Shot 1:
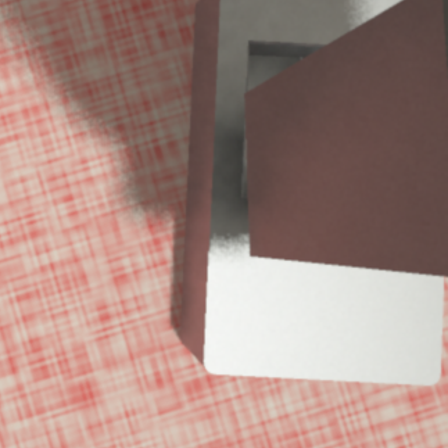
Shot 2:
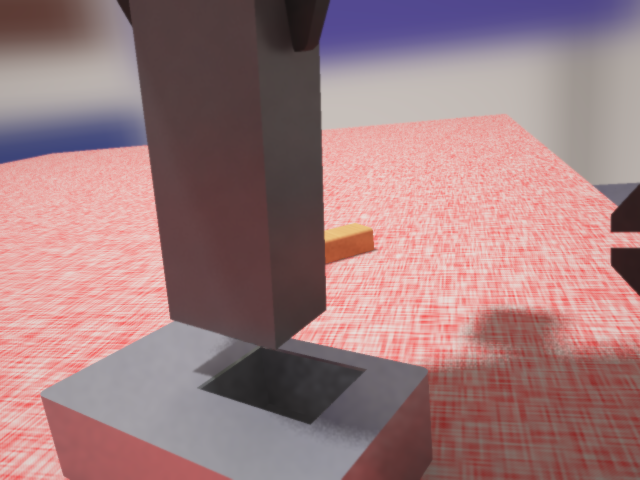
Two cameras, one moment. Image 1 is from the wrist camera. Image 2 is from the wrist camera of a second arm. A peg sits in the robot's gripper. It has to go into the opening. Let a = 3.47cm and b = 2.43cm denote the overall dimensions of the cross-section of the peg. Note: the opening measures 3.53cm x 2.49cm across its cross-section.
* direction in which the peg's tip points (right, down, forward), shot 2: [0.03, 0.95, 0.31]
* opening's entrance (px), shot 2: (281, 378)
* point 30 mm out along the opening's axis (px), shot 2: (266, 270)

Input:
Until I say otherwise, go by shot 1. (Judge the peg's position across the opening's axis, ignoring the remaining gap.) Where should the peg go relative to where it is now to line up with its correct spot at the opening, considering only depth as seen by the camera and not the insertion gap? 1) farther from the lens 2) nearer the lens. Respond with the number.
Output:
1

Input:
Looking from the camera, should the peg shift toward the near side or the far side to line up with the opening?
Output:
Far side
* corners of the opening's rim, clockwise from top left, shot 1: (250, 42), (358, 48), (352, 201), (243, 195)
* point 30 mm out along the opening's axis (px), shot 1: (356, 114)
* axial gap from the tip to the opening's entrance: 13.7 mm
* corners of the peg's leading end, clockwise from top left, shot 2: (175, 321), (229, 291), (322, 313), (275, 350)
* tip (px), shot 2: (249, 317)
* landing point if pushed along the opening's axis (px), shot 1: (281, 173)

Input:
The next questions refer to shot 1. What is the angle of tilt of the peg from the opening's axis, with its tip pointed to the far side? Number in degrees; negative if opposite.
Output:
0
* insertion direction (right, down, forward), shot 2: [0.10, 0.96, 0.28]
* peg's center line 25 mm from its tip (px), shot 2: (242, 229)
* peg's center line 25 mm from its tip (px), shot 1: (350, 165)
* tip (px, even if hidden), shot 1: (302, 174)
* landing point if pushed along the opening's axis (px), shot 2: (256, 362)
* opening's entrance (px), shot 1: (301, 121)

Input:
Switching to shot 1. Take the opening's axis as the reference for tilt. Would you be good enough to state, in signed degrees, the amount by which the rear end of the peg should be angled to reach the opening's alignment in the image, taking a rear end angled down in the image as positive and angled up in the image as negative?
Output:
+5°

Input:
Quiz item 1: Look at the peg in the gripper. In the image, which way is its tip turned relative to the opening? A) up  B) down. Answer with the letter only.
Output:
B

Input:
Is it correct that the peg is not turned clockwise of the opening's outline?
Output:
Yes

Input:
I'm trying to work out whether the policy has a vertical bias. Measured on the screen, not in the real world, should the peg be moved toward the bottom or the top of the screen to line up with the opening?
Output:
Top

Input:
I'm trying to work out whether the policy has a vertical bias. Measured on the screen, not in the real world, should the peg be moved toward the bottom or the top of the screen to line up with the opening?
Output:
Top
